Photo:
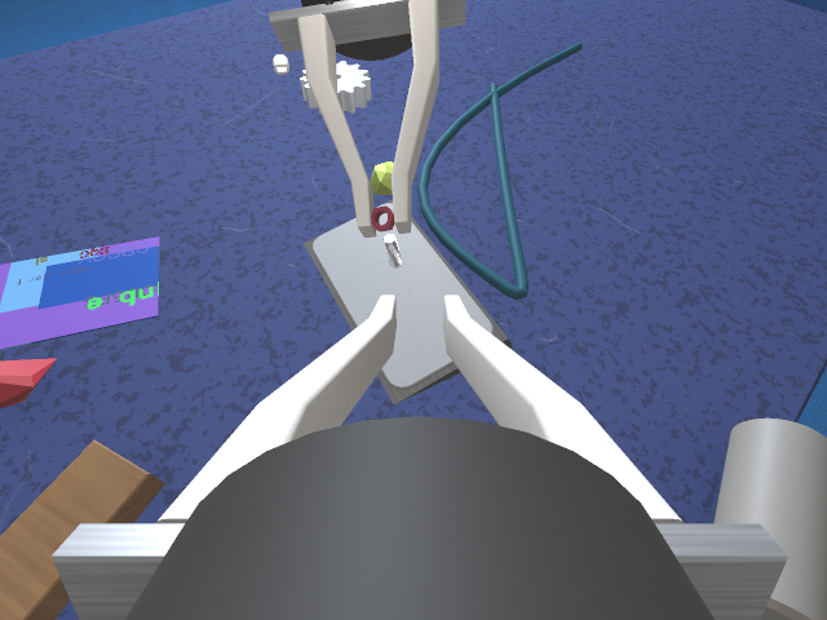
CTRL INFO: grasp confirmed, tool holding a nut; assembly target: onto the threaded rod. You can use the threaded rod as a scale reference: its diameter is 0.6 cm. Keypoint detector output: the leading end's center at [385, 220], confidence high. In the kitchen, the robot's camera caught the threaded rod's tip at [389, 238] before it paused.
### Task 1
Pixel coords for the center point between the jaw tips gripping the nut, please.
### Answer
[385, 230]

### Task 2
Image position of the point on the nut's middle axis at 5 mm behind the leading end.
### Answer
[381, 217]

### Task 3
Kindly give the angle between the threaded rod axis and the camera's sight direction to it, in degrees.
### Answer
42°

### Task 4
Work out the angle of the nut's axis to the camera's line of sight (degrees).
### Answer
25°

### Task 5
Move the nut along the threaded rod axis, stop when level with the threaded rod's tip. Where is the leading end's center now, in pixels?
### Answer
[388, 232]

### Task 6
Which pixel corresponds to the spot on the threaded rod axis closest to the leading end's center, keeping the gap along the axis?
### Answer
[385, 226]

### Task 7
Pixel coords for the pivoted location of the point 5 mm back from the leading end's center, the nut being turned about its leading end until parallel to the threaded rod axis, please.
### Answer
[383, 212]

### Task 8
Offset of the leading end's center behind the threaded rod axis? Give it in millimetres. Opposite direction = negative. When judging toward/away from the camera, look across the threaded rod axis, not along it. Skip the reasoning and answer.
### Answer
3.4

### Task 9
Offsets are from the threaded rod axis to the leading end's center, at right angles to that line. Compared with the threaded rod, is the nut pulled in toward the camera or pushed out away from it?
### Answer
Pushed out

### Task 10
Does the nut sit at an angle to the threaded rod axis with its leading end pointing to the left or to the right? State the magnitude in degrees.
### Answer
right, 18°

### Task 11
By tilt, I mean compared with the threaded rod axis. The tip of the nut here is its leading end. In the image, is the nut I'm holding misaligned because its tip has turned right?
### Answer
Yes

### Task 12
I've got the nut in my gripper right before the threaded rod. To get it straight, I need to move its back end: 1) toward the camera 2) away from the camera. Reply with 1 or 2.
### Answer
2
